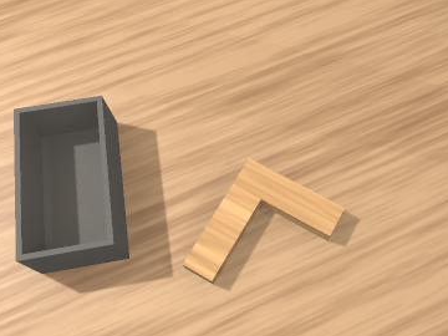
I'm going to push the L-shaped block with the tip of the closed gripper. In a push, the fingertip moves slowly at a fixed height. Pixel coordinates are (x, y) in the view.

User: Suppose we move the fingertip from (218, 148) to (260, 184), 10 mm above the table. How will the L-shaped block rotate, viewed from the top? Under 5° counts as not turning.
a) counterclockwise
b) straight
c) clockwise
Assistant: c
